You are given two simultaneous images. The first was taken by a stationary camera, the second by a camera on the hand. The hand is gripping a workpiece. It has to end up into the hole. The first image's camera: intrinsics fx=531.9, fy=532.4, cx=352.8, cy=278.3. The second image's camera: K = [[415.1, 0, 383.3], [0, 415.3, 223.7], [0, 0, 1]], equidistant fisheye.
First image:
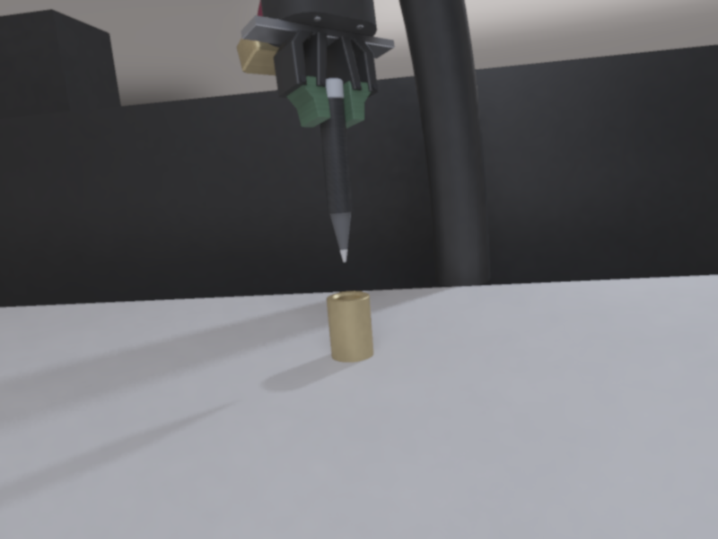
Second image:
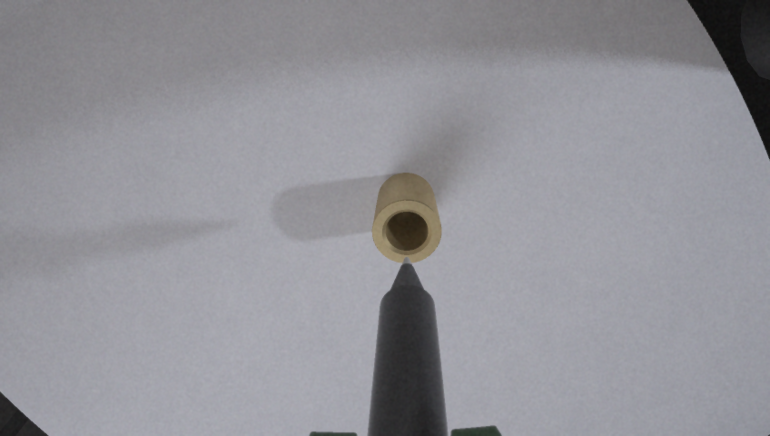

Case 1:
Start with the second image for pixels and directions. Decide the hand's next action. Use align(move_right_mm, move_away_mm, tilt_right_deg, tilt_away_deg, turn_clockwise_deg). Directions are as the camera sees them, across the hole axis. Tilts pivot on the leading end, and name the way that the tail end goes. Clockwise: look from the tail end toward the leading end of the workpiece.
align(0.3, 0.0, 0, 0, 0)
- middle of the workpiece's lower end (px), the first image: (344, 261)
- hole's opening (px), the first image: (347, 296)
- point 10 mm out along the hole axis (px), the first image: (346, 283)
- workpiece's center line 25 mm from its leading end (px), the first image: (341, 227)
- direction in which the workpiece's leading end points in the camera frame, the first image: [0.08, 0.98, 0.20]
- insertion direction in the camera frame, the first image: [0.08, 0.98, 0.20]
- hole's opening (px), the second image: (406, 232)
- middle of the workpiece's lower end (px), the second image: (406, 258)
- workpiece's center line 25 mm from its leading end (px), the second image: (407, 290)
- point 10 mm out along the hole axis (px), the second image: (407, 241)
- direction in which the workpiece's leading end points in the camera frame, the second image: [0.04, -0.38, 0.92]
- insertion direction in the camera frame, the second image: [0.04, -0.38, 0.92]
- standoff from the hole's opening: 26 mm
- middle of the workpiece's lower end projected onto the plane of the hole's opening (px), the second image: (406, 232)
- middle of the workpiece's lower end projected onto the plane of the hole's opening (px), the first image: (347, 296)
